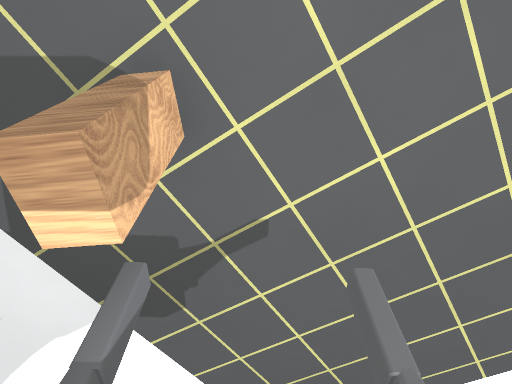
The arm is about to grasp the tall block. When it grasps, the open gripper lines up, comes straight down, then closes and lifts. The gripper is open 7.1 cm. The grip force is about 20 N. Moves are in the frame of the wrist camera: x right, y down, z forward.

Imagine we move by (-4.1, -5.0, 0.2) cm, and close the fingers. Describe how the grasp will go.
It's held firmly, and lifts cleanly.
